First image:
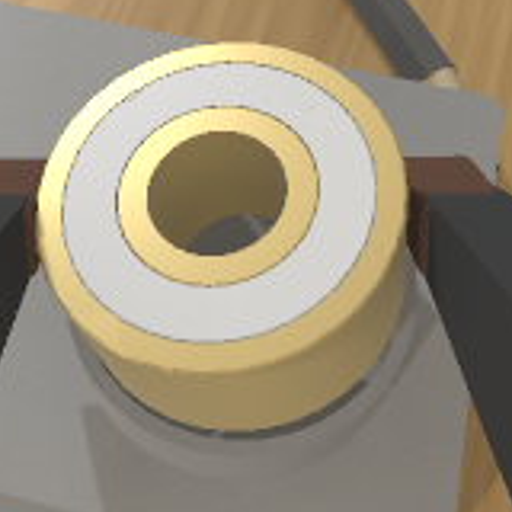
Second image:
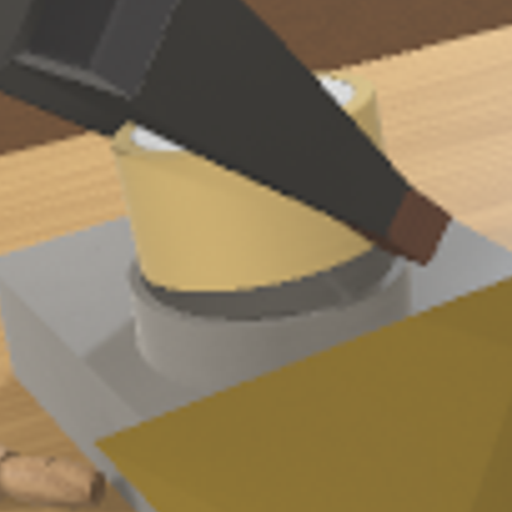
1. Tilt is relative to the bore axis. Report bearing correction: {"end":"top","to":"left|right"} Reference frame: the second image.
{"end":"top","to":"right"}
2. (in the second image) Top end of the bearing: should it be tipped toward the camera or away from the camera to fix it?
toward
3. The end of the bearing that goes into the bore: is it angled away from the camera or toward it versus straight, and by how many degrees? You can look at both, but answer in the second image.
Toward the camera, 7°
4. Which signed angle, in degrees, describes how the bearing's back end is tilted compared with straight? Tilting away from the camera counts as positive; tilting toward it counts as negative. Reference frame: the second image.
+7°
